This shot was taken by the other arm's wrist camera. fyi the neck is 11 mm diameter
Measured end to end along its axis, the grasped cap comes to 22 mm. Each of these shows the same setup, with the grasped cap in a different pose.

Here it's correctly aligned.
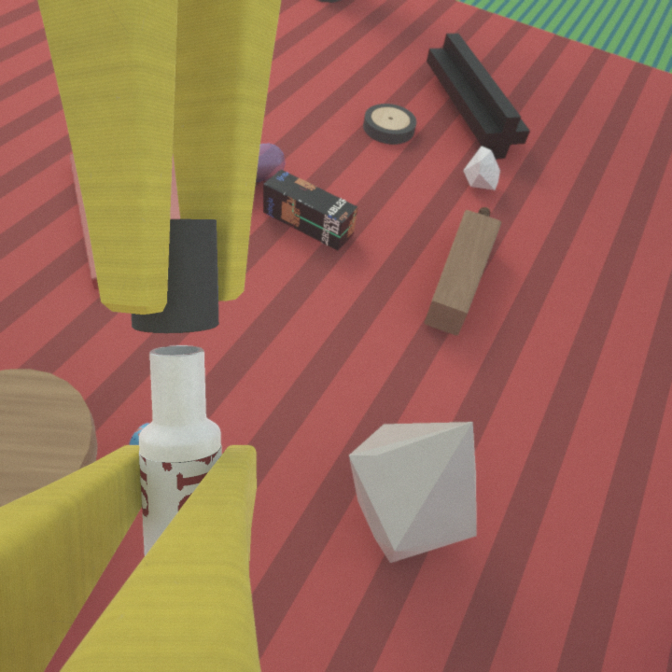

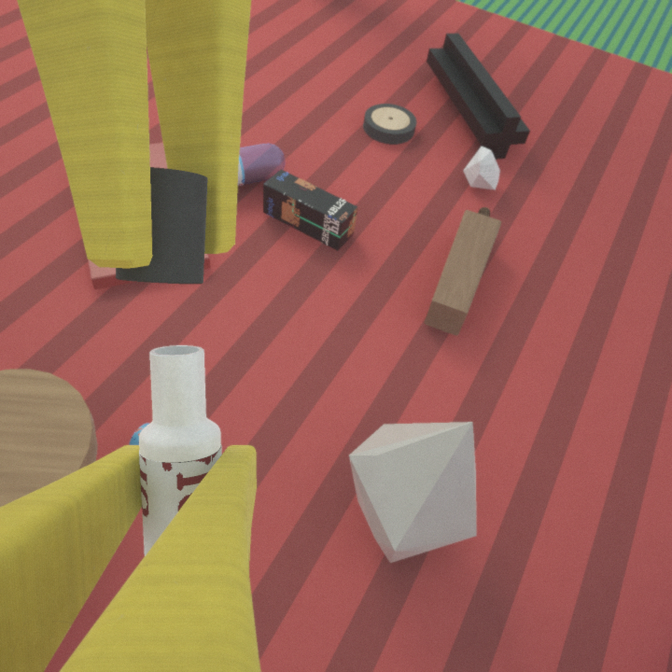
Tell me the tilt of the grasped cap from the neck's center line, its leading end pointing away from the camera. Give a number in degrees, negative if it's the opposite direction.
-3.0

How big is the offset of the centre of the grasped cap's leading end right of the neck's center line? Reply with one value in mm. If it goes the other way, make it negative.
-3

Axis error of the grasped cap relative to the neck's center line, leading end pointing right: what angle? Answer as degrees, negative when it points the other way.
-4.2

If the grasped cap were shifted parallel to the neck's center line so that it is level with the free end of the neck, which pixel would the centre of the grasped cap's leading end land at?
(163, 348)

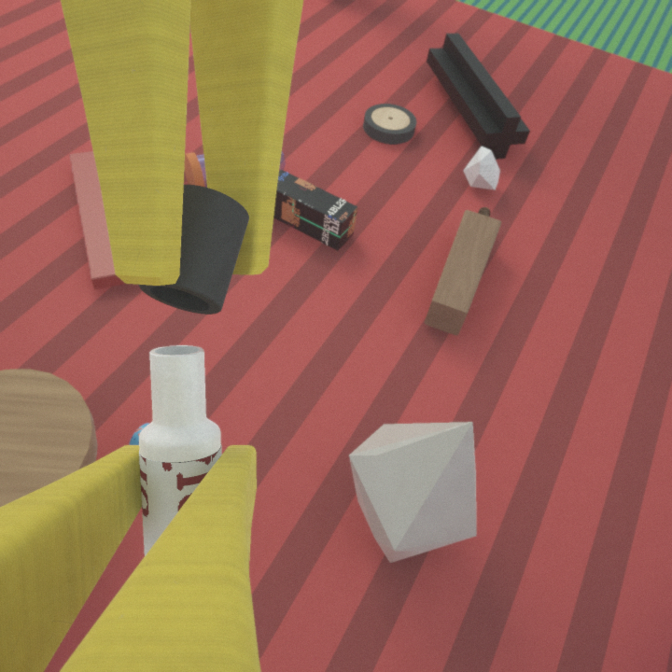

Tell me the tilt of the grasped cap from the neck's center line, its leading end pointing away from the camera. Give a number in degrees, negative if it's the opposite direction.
-22.6

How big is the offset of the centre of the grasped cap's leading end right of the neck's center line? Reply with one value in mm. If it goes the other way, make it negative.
1

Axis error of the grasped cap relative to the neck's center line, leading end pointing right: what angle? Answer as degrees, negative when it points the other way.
-18.8

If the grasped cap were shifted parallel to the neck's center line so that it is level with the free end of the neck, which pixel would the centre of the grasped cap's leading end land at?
(182, 349)
